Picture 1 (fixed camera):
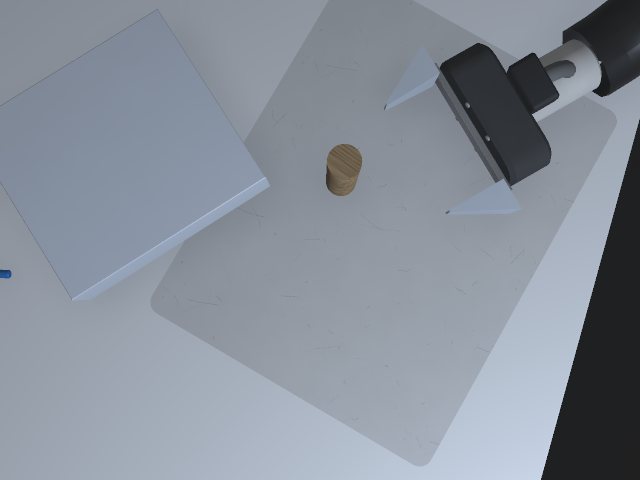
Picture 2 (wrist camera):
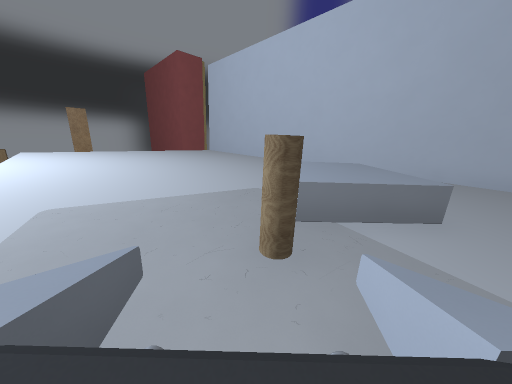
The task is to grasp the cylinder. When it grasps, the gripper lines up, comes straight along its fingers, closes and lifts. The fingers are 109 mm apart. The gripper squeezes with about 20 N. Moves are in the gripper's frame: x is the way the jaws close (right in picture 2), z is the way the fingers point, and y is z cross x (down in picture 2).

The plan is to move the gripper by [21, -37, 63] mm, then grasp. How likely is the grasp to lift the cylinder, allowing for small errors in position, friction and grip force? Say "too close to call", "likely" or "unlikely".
likely

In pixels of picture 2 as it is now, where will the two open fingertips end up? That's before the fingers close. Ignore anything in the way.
[210, 168] and [353, 174]

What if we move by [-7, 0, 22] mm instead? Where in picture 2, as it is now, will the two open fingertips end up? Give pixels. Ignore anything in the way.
[149, 238] and [328, 244]

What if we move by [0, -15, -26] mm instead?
[95, 268] and [402, 278]

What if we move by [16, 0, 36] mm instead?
[194, 229] and [355, 235]

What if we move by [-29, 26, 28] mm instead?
[125, 268] and [288, 273]
